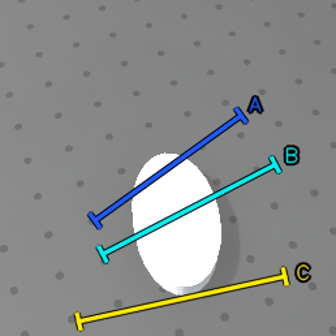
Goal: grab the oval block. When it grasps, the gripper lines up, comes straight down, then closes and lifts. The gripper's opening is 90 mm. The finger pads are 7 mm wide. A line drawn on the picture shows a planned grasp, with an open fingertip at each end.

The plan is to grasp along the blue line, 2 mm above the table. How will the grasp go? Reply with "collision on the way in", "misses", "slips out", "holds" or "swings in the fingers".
slips out
